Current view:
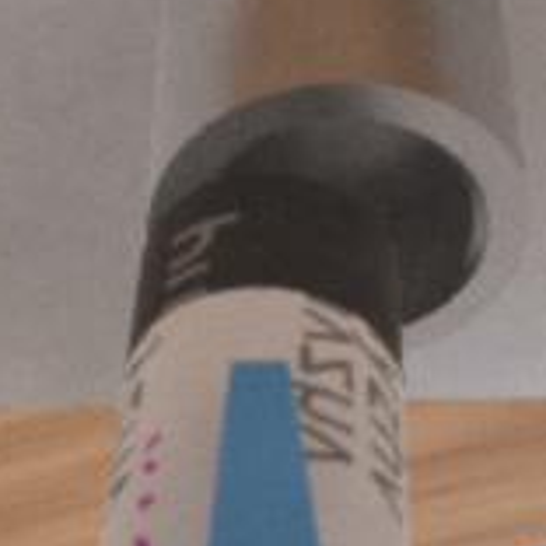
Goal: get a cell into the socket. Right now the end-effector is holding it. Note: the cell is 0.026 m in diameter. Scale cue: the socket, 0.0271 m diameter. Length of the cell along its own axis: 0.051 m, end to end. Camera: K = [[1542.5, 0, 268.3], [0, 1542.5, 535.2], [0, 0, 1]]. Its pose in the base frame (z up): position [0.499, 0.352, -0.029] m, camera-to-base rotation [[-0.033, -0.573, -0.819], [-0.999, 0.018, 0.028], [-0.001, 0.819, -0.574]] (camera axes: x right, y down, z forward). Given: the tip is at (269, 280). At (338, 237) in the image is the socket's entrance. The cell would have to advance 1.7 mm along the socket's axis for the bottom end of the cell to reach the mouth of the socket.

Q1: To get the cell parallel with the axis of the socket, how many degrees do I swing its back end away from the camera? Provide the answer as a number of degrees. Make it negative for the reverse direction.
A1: 7.3

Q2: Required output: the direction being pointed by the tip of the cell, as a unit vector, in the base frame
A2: [-0.13, -0.03, -0.99]

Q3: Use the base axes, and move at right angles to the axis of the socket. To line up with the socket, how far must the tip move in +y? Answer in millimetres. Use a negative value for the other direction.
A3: -6.9

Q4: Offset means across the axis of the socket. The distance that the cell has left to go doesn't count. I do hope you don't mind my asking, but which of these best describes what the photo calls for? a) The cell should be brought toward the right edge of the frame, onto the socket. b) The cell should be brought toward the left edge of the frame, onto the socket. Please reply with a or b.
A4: a

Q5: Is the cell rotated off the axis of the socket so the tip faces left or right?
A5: right

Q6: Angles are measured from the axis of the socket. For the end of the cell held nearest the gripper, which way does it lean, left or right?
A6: left

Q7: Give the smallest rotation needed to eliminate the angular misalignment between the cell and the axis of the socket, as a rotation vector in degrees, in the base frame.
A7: [2, -7, 0]

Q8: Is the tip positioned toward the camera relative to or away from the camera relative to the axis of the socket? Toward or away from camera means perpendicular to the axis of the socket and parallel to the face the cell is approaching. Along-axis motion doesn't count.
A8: away

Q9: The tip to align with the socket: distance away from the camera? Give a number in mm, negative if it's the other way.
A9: -4.0

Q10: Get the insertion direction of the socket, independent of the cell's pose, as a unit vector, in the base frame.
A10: [0.00, 0.00, -1.00]
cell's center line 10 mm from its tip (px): (266, 346)
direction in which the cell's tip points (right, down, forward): [0.03, -0.74, 0.67]
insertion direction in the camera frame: [0.00, -0.82, 0.57]
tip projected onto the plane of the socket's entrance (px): (269, 268)
